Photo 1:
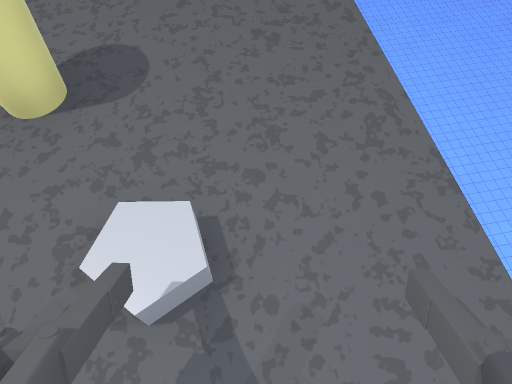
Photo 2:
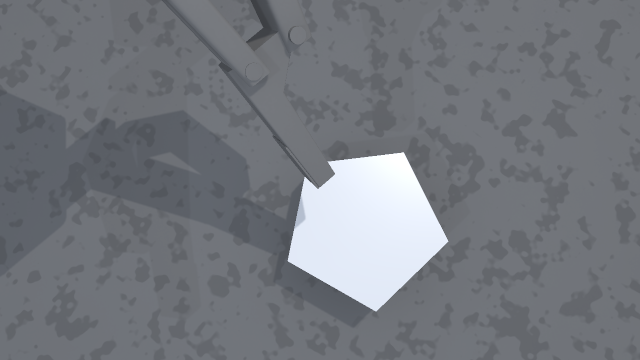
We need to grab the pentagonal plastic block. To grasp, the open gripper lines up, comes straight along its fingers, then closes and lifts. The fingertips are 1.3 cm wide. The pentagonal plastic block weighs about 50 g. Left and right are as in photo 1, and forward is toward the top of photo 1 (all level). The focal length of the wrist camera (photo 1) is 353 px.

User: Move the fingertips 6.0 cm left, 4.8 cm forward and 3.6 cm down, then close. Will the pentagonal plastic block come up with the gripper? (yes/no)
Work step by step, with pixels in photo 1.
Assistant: Open fingertips: (61, 213) and (254, 216)
Their height above the table: 1.3 cm
Way in: clear.
The fingers overlap it by 2.3 cm from their tips.
Width at the pads: 5.1 cm
Once gripped, the pads press on it about 25° from head-on.
Weight: about 50 g
Center of mass: (152, 255)
The pads can hold that.
Answer: yes
